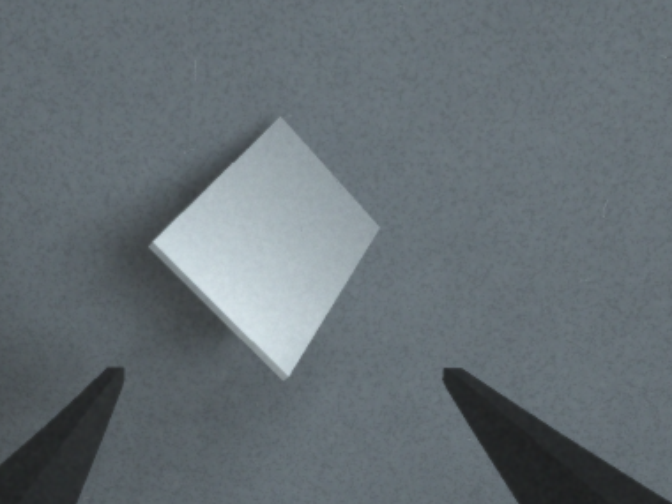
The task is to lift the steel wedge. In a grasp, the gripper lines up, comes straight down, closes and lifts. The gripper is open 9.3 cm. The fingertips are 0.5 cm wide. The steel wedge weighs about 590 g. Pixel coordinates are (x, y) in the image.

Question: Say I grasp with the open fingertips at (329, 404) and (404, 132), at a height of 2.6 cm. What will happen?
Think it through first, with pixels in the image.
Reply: Way in: clear.
Between the pads: nothing. They close 0.5 cm to the side of it.
Answer: The fingers miss it, and close on air.
